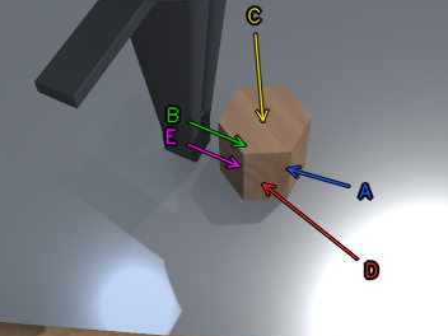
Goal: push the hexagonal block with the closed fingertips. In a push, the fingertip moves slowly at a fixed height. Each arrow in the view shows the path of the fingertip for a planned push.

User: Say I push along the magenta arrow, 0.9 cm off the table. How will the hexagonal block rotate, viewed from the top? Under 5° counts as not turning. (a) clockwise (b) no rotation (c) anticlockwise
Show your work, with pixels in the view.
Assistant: The push goes from (187, 144) to (238, 166).
In the view, it goes mostly right.
The center of mass is at (263, 144). Projected to the push's height, it's at (262, 157).
The push's line passes below the center of mass.
Pushing right, below the center of mass, turns it counterclockwise.
Answer: c
